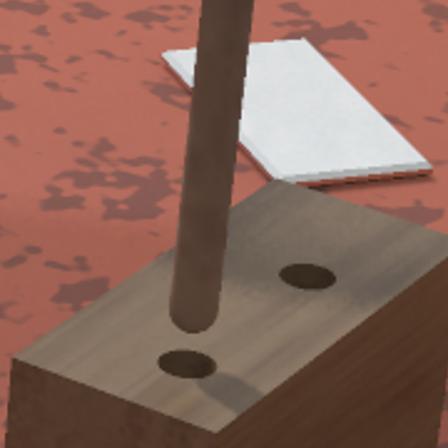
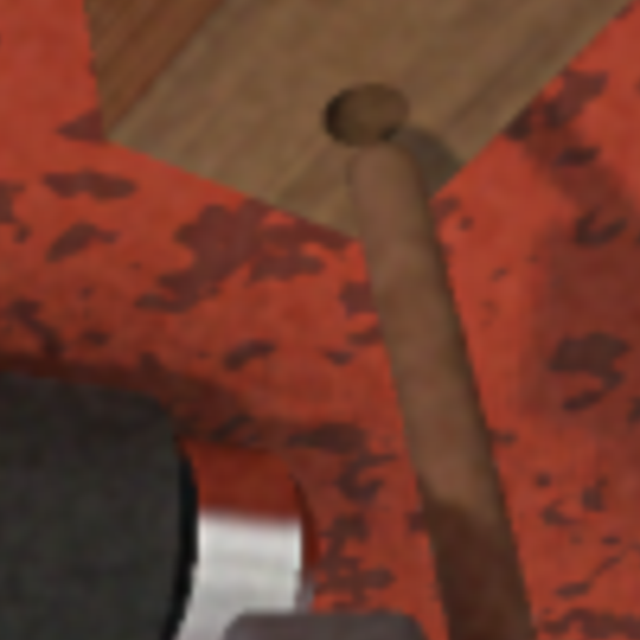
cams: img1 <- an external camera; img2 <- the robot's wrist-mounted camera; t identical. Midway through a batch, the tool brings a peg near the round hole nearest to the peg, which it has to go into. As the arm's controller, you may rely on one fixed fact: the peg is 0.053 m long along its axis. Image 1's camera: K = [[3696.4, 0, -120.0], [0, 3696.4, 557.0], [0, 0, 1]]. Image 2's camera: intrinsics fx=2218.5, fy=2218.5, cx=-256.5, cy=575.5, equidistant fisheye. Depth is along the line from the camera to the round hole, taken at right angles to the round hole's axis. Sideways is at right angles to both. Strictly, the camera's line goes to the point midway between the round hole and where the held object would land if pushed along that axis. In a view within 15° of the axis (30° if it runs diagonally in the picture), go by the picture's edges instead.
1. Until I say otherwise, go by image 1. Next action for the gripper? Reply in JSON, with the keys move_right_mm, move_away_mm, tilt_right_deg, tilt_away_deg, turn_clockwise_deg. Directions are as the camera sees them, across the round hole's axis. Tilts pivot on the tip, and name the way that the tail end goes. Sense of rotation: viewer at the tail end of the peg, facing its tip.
{"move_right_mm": 0.0, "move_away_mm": -0.3, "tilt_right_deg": 0, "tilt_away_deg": 0, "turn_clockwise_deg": 0}
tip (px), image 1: (191, 330)
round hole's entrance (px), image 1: (187, 364)
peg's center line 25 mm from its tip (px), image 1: (221, 55)
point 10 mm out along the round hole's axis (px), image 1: (198, 258)
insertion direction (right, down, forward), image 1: [-0.05, 0.85, 0.53]
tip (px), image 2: (377, 151)
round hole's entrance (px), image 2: (365, 115)
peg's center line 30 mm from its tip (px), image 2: (487, 612)
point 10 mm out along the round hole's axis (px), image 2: (399, 248)
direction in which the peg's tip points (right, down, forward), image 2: [-0.01, -0.83, 0.56]
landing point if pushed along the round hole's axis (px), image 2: (366, 112)
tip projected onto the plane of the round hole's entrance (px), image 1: (187, 362)
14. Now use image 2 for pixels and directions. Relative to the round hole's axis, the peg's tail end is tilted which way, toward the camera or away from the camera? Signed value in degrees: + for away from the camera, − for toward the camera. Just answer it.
0
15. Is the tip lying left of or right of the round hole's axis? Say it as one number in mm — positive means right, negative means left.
+0.1
